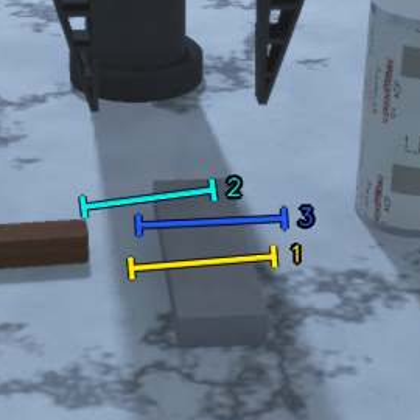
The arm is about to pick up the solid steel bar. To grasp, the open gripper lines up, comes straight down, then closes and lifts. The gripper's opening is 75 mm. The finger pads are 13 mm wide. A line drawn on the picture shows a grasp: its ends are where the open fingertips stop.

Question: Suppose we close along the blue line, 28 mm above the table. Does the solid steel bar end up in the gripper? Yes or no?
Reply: No
